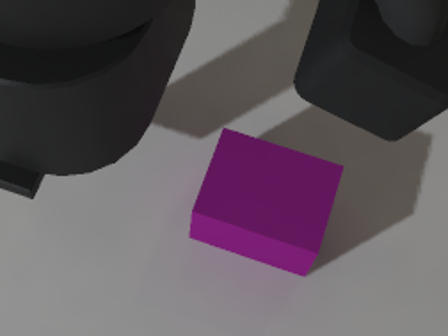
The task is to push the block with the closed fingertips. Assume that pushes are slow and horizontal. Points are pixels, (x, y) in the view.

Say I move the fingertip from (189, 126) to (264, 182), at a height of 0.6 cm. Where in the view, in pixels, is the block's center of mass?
(264, 202)

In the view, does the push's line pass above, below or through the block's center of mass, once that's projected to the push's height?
Above it

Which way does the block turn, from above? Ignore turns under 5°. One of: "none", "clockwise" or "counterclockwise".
clockwise
